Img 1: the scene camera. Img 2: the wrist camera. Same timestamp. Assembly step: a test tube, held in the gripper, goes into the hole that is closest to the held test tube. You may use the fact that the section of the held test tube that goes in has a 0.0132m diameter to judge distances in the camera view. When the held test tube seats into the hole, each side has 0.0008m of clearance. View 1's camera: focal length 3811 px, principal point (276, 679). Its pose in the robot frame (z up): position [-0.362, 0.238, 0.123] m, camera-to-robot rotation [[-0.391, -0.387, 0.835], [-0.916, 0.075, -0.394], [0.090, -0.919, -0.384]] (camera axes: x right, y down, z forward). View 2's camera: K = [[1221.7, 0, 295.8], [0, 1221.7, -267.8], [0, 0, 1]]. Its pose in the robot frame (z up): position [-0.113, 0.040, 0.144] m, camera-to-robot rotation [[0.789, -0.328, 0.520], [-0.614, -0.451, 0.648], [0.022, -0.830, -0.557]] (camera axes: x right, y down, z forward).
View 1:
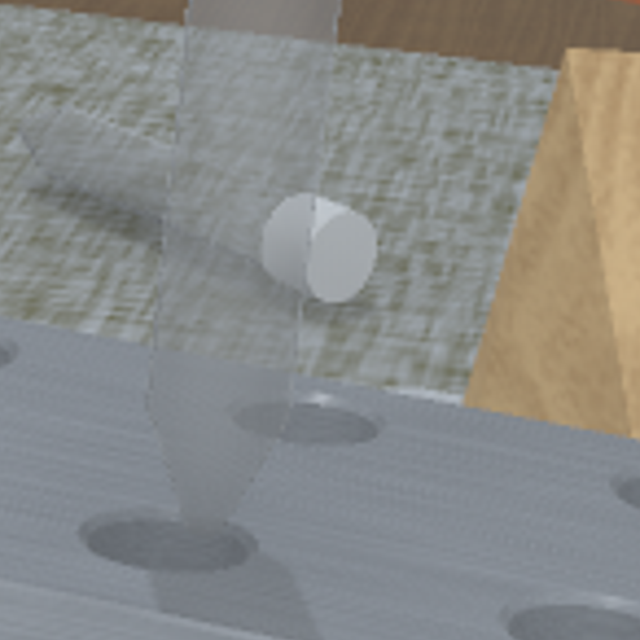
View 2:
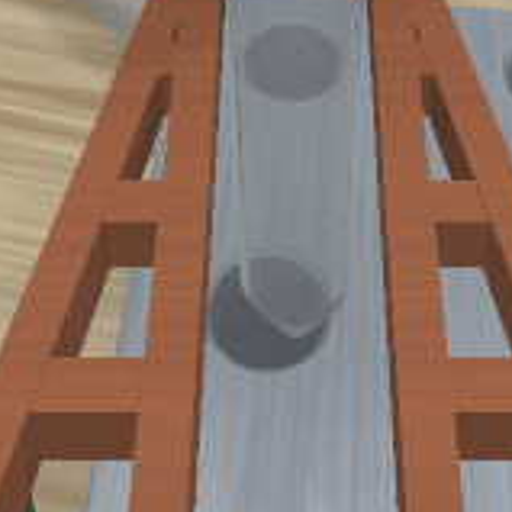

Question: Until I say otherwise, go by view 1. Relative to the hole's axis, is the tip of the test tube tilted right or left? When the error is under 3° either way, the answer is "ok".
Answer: ok
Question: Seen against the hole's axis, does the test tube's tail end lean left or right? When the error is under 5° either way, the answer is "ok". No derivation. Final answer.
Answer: ok
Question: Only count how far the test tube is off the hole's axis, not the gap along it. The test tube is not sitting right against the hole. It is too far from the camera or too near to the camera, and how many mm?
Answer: Too far from the camera, by 2.8 mm.
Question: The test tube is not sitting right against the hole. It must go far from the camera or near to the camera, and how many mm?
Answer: Near to the camera, by 2.8 mm.
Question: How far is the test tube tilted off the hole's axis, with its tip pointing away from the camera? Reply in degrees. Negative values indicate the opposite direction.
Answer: +2
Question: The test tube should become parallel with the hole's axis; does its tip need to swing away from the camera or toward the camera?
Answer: Toward
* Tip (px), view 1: (203, 529)
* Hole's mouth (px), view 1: (168, 539)
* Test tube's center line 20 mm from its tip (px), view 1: (227, 325)
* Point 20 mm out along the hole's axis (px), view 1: (185, 331)
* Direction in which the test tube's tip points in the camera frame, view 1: [-0.11, 0.91, 0.41]
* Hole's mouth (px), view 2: (267, 306)
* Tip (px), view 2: (296, 324)
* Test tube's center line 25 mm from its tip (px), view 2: (296, 205)
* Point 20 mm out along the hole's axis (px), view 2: (269, 208)
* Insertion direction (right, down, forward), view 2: [-0.02, 0.83, 0.56]
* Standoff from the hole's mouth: 0.0002 m
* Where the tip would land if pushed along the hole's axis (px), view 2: (296, 325)
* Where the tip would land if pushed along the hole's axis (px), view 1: (203, 531)
